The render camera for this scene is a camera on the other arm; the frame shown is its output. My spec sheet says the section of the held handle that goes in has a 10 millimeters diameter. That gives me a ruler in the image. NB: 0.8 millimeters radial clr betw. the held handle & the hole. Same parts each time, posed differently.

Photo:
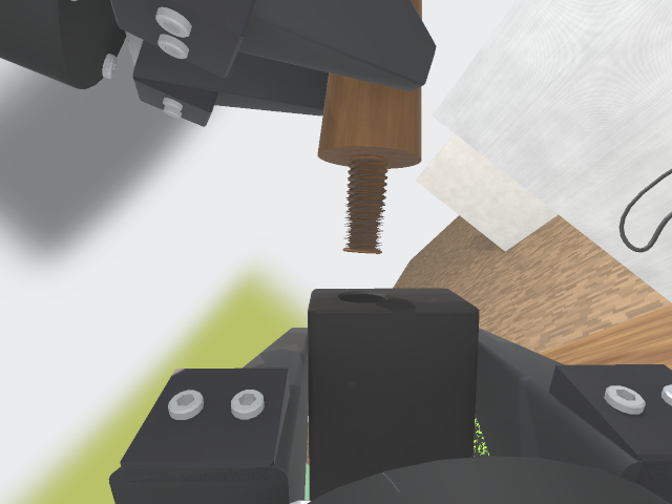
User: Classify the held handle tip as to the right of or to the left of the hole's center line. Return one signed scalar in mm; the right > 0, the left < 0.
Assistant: 0
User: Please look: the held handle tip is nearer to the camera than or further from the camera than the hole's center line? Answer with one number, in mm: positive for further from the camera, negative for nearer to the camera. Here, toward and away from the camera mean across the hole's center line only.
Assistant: -1

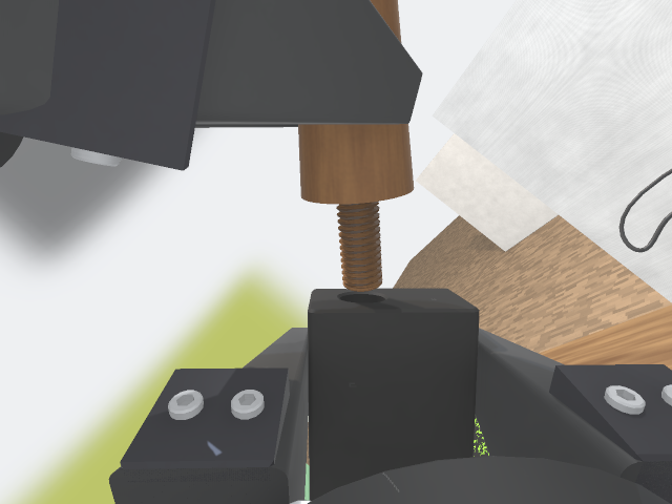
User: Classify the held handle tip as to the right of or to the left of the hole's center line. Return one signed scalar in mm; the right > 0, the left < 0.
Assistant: 0
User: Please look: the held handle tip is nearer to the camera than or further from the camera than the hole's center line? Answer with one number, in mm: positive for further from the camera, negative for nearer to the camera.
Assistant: -2

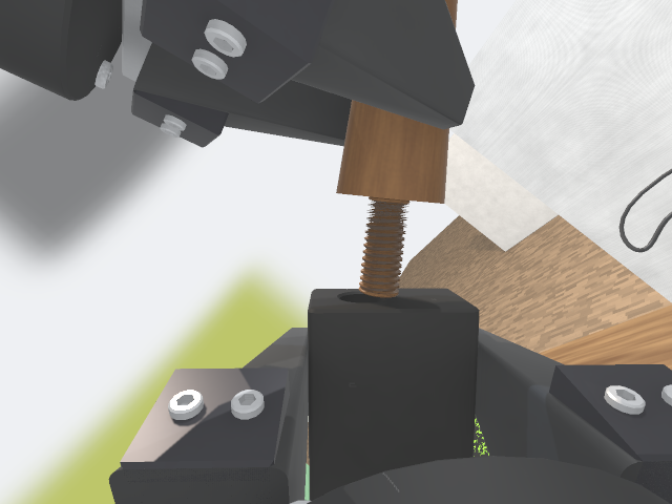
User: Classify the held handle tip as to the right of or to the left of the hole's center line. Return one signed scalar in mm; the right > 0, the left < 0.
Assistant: 4
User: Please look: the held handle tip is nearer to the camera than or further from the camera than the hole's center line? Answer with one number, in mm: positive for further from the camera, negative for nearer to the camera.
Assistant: -2

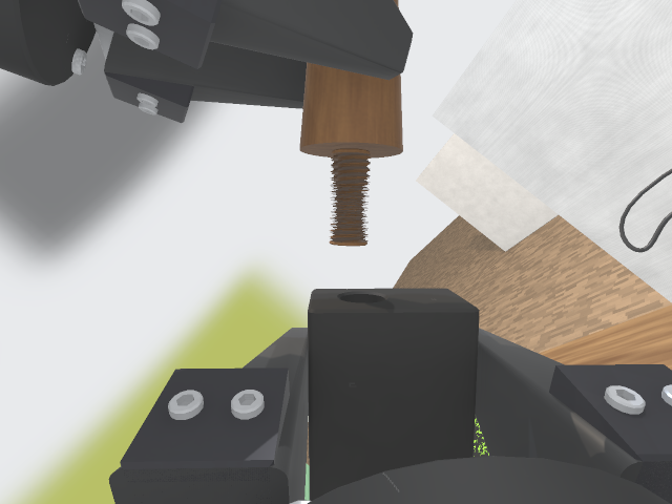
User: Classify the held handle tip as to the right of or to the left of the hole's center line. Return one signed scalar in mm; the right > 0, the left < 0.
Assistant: -4
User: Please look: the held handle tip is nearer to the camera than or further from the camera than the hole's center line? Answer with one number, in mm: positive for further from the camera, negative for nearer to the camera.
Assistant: 1

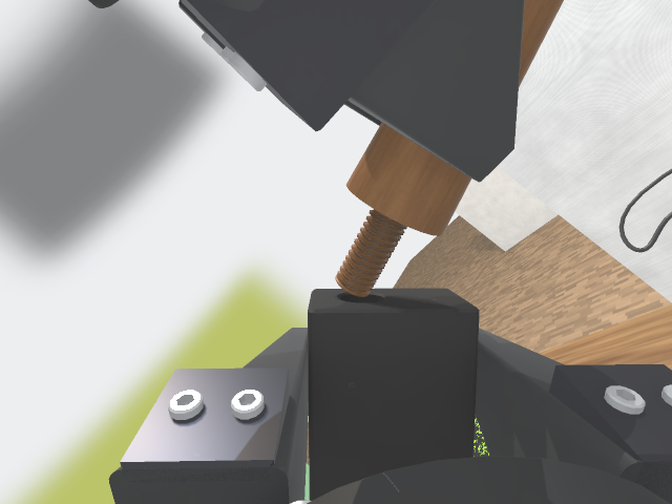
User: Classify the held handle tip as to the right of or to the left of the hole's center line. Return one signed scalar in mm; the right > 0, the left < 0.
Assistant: -3
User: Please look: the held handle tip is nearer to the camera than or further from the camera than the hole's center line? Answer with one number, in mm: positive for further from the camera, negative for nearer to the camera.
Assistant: 1

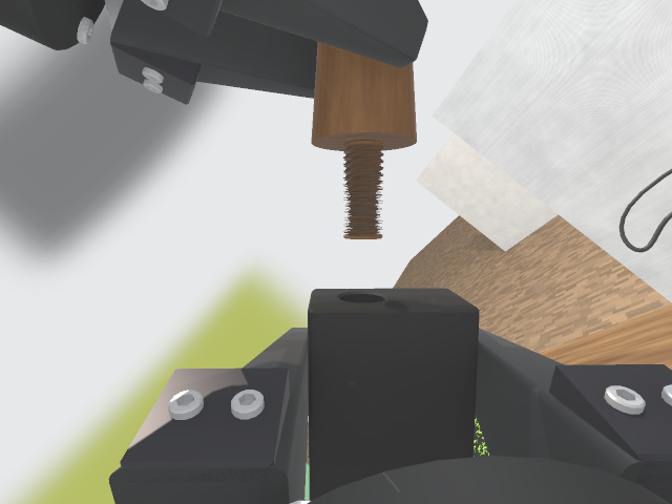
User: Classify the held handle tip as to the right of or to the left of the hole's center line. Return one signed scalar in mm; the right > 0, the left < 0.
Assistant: 0
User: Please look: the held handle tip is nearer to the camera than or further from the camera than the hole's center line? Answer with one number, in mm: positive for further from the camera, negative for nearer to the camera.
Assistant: 0

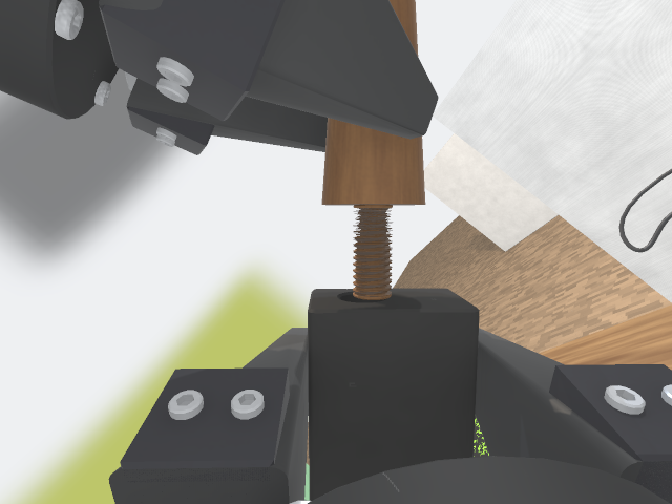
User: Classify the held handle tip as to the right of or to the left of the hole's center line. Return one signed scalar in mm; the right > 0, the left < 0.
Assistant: 2
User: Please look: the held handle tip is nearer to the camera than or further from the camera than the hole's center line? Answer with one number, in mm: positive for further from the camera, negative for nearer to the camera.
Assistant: 0

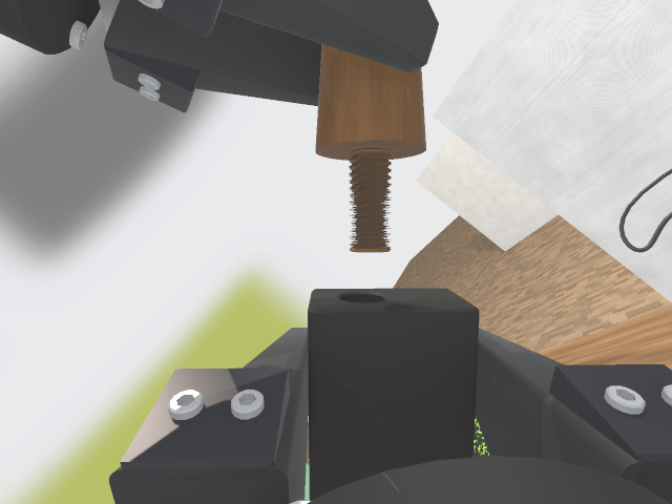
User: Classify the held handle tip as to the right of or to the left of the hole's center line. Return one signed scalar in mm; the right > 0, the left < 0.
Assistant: 2
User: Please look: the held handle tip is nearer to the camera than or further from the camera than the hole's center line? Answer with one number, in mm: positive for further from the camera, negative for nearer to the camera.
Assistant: -5
